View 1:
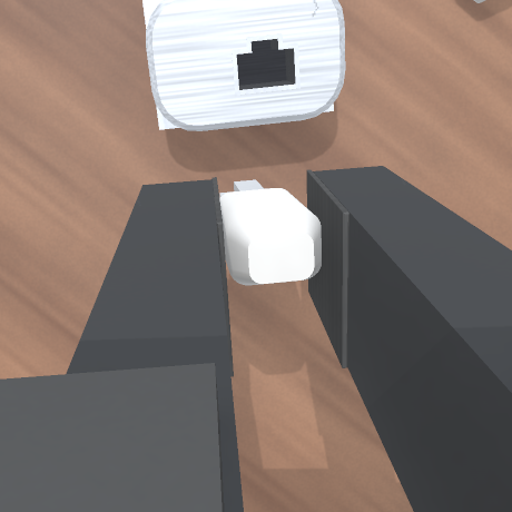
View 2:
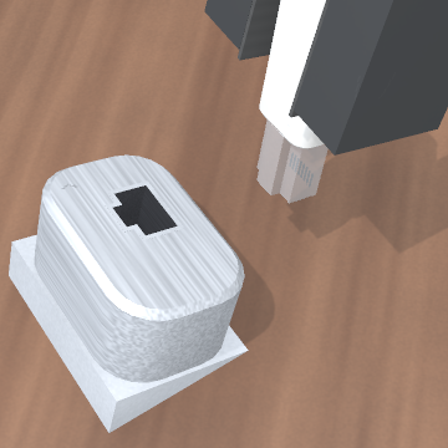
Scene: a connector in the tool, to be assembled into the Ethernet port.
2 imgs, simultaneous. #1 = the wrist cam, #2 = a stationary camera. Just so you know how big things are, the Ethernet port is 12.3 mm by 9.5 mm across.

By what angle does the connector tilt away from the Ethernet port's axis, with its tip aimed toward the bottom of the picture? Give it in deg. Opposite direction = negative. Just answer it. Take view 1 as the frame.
3
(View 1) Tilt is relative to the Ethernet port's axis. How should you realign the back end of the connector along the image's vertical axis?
Tilt it down
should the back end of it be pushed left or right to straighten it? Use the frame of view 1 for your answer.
left
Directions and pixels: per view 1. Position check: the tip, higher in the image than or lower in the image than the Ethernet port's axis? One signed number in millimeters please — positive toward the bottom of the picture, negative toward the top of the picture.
28.6
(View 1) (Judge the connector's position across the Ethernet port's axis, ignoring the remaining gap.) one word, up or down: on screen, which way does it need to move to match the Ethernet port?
up
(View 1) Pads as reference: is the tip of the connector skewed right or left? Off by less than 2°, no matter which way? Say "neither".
Left
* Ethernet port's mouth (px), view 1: (266, 69)
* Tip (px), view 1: (245, 205)
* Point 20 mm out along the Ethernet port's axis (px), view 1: (277, 73)
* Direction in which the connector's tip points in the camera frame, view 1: [-0.07, -0.33, 0.94]
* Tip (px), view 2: (285, 182)
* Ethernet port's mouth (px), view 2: (145, 209)
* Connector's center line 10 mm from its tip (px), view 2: (295, 143)
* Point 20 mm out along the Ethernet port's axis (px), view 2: (163, 129)
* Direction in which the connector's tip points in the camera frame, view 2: [-0.15, 0.71, 0.69]
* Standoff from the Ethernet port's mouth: 4.7 mm
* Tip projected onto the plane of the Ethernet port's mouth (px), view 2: (280, 199)
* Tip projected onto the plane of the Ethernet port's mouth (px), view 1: (244, 200)
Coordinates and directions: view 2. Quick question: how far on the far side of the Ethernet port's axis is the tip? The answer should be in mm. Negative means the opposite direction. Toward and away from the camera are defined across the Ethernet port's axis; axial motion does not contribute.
14.3
